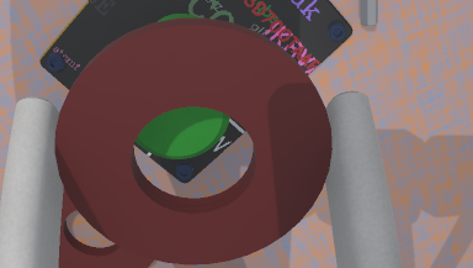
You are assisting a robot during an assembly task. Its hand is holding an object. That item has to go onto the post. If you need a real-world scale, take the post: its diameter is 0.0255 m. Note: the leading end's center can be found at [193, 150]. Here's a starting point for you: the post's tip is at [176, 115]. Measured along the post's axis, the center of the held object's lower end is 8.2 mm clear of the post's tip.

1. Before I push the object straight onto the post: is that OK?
No. Move the object 4.1 mm left and 4.5 mm closer to the camera. Then push it straight on.
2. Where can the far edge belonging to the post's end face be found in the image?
[175, 156]
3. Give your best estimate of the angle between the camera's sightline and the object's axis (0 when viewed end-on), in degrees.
30.7 degrees
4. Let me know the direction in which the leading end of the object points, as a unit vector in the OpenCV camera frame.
[-0.09, -0.43, 0.90]
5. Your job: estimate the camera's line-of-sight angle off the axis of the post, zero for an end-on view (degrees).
24.5 degrees
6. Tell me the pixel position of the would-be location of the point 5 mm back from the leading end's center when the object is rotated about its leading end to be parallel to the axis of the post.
[193, 161]
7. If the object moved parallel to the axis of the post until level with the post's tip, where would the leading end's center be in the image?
[193, 133]
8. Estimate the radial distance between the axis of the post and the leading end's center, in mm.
6.0 mm
